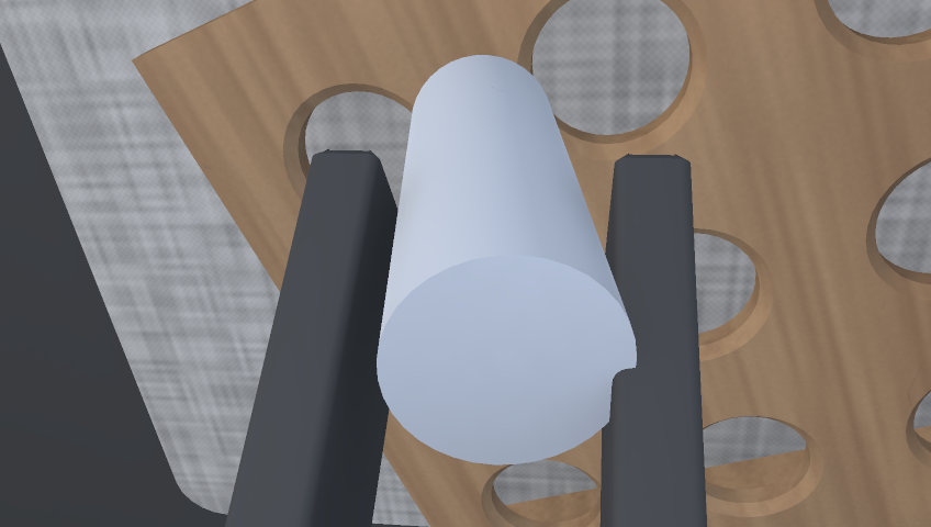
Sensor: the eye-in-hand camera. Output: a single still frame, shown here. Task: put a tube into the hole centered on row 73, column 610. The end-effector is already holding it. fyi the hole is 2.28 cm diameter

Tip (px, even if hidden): [481, 123]
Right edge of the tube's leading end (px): [543, 128]
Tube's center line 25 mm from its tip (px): [489, 198]
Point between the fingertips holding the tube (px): [502, 201]
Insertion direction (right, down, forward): [0.14, -0.52, 0.84]
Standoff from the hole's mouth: 8.5 mm
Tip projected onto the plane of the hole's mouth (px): [488, 102]
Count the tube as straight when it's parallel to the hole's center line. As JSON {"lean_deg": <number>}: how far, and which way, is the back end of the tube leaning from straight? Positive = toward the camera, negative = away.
{"lean_deg": 3.3}
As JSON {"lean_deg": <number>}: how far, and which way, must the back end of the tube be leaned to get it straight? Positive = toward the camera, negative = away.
{"lean_deg": -3.3}
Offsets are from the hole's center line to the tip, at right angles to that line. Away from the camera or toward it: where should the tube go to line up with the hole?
Toward it
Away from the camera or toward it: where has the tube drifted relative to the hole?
Away from it
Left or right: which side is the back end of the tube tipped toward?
Right
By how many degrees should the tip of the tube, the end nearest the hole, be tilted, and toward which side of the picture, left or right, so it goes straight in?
8.9° to the right
